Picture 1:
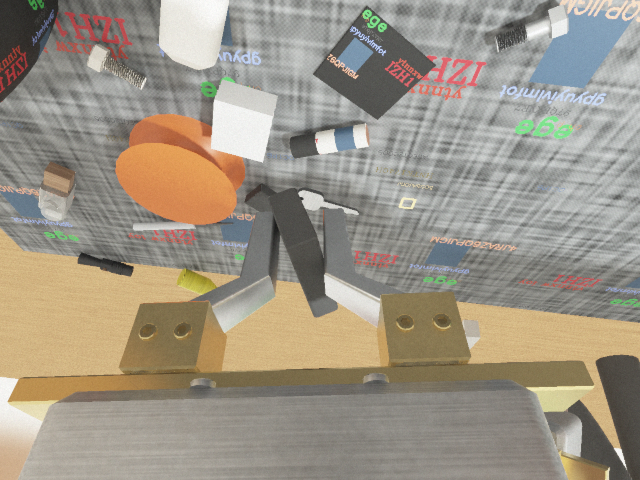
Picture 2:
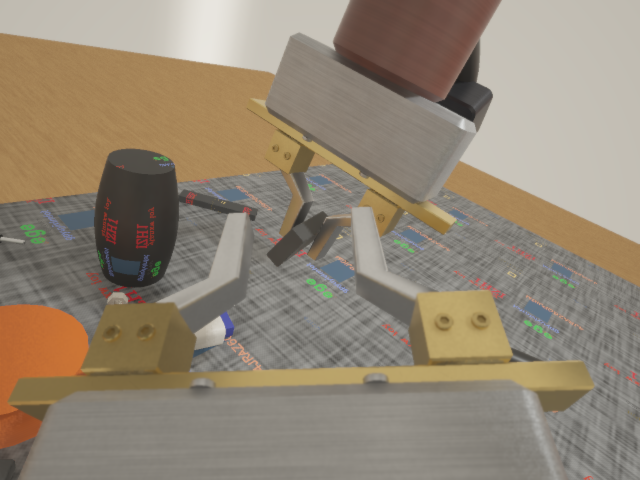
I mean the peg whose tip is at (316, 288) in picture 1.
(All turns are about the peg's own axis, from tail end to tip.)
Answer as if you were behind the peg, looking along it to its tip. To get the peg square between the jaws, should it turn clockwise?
yes
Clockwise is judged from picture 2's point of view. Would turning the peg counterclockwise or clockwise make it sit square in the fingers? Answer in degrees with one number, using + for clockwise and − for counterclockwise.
-18
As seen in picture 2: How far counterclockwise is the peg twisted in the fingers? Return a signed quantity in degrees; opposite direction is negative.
-18
